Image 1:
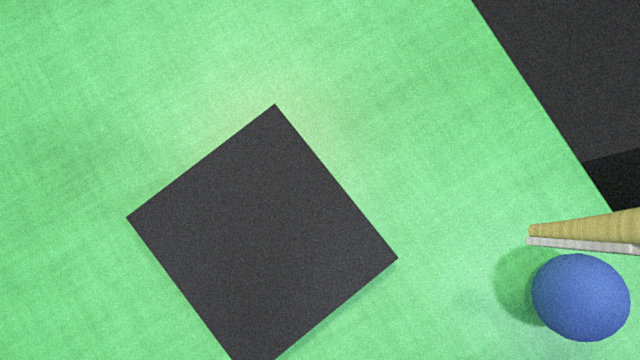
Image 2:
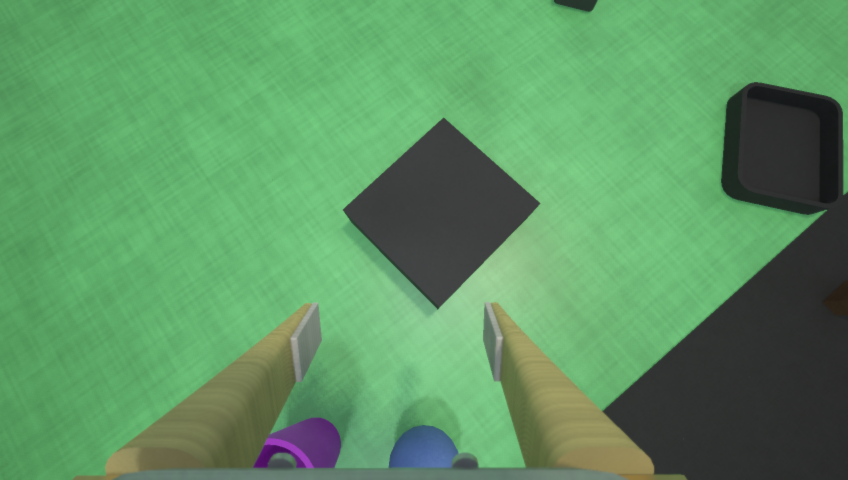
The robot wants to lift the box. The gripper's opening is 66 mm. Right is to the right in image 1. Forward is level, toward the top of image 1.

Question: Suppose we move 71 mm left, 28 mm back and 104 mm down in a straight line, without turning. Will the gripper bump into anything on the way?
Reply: No.
